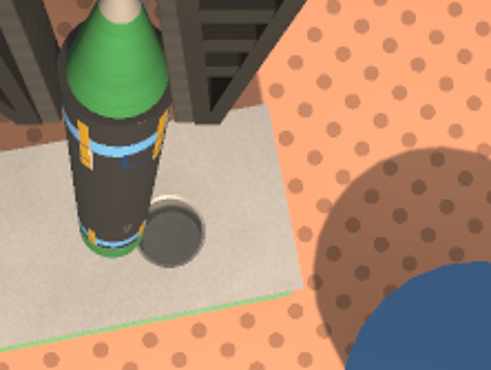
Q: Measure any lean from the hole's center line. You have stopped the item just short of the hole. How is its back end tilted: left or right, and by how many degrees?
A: Right, 4.9°
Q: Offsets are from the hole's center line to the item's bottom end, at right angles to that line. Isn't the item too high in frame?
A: No
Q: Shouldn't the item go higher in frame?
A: Yes
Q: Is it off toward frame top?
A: No
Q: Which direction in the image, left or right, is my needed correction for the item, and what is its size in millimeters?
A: Right, 9.9 mm
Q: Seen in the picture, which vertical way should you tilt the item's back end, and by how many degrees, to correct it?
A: Down, 6.0°
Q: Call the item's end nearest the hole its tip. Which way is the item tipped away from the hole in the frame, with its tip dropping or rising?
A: dropping
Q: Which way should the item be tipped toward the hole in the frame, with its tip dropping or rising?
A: rising
